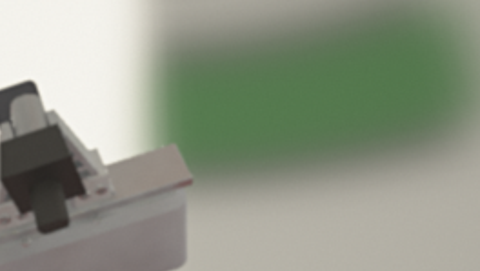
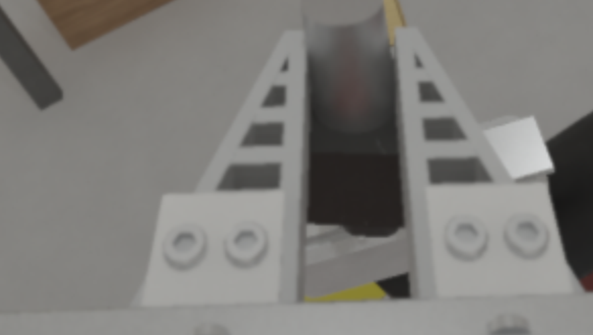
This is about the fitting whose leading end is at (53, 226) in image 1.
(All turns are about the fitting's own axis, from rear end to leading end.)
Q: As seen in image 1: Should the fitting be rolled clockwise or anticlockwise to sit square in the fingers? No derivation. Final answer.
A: clockwise
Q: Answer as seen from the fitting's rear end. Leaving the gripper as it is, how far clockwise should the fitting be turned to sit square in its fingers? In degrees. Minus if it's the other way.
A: -7
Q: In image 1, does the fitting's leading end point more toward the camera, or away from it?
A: toward
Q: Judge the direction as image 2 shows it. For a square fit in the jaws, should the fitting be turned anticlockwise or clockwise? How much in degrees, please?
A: 7° anticlockwise
